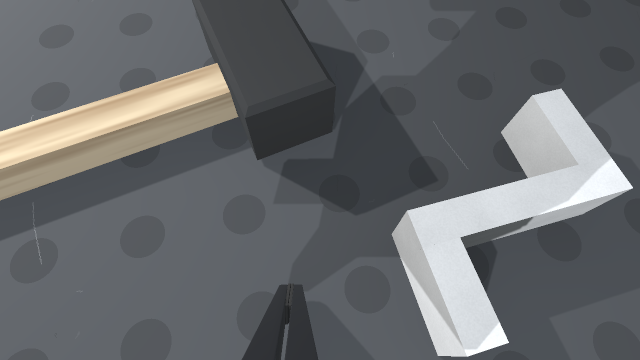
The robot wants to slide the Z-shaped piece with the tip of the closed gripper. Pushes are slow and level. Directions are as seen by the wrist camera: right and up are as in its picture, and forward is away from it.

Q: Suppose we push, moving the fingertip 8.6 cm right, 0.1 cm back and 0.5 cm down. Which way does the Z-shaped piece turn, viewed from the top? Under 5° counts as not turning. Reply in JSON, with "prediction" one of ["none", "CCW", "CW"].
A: {"prediction": "CCW"}

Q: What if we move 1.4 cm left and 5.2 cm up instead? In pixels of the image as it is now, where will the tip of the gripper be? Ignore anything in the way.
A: (260, 176)
